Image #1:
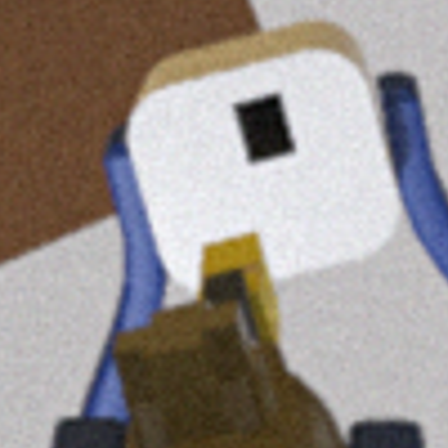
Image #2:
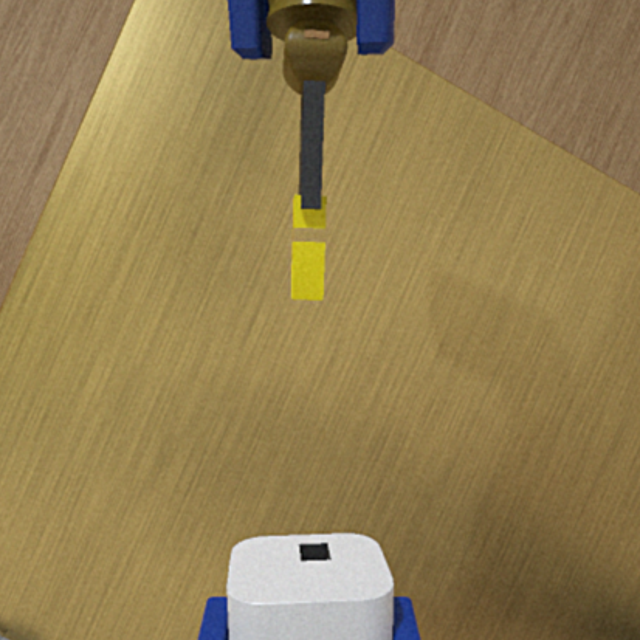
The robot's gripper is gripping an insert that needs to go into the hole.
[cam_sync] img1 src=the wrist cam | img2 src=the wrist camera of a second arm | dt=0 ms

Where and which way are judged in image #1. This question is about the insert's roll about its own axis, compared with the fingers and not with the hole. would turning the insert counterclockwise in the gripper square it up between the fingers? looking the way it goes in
no
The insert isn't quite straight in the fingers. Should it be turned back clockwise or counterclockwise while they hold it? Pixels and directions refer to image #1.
It should be turned back clockwise, 16 degrees.
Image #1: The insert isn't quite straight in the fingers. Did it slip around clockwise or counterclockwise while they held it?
It slipped around counterclockwise, 16 degrees.
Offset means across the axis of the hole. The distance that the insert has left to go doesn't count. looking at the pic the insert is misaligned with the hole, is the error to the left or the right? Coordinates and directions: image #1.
to the left
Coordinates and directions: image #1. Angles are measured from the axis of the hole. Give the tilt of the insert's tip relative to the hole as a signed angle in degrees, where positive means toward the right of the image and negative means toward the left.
-2°
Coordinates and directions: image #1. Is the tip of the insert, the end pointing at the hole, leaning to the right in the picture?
No
